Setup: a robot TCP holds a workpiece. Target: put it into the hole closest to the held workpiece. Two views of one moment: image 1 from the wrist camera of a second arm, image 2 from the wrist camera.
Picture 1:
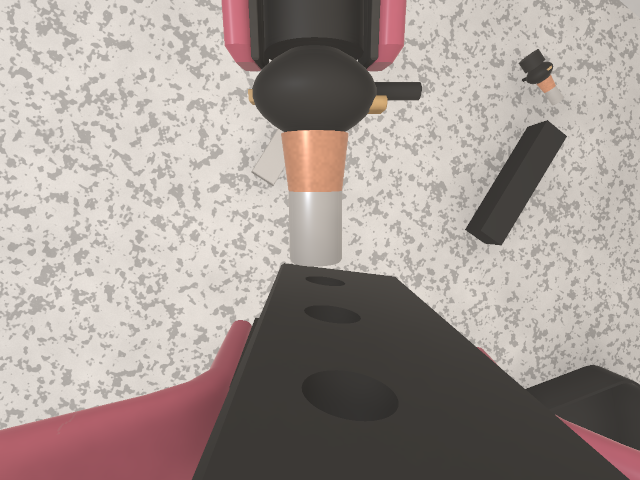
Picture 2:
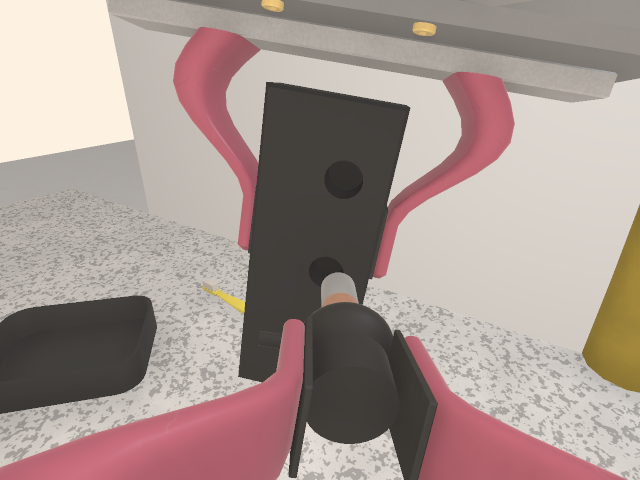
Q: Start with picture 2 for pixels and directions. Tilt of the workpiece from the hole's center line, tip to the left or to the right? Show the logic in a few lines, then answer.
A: Tip at [337, 287]
30 mm back along its center line: [345, 353]
If it were straight, that would be at [323, 359]
The difference has a component of 19.9 px to the right
At about 4.97 px/mm, that's 19.9 / 4.97 = 4.0 mm
Its back end leans asin(4.0 / 30) = 8° that way, so its tip points to the left
Answer: Left

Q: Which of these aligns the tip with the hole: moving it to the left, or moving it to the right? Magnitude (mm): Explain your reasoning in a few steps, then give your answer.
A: Tip at [337, 287], hole at [326, 272]
Gap along the axis ≈ 9.9 mm
Pushed straight in, it lands at [341, 271]
Its miss has a component of 14.4 px to the right
Scale that way ≈ 3.31 px/mm
Offset = 14.4 / 3.31 = 4.4 mm
Answer: Left, 4.4 mm

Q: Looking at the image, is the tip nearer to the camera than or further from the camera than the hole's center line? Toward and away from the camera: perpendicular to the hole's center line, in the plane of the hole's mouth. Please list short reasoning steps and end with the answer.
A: Picture 2: tip at [337, 287], hole at [326, 272]
Picture 1: tip at [315, 260], hole at [332, 313]
Let g be the gap along the axis, d the offset away from picture 2's camera, and s the offset to the right in picture 2
s ≈ 4.3 mm
In picture 2 it looks 3.0 mm out along the axis: 0.47 g + 0.88 d - 0.04 s = 3.0
In picture 1 it looks 8.9 mm out along the axis: 0.96 g + 0.28 d - 0.02 s = 8.9
Solving: g = 9.8 mm, d = -1.7 mm
Answer: Nearer

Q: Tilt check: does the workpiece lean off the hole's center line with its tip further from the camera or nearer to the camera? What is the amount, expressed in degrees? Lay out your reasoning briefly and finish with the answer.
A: Tip at [337, 287]
30 mm back along its center line: [345, 353]
If it were straight, that would be at [323, 359]
The difference has a component of 9.7 px nearer to the camera
At about 3.97 px/mm, that's 9.7 / 3.97 = 2.4 mm
Its back end leans asin(2.4 / 30) = 5° that way, so its tip points further from the camera
Answer: Further, 5°
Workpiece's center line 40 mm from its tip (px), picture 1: [313, 17]
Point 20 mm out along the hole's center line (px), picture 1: [346, 207]
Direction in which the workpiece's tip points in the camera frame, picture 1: [0.01, 0.98, 0.18]
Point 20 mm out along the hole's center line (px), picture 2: [315, 308]
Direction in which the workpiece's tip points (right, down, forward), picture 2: [0.00, -0.33, 0.95]
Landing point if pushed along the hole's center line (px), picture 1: [309, 313]

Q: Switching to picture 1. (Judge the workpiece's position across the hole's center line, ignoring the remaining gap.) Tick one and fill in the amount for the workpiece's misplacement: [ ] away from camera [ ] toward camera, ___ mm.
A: Toward camera, 1.9 mm

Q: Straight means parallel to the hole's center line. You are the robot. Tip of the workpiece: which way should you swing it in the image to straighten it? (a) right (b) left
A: b

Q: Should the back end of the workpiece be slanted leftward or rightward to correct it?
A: It should be slanted rightward.
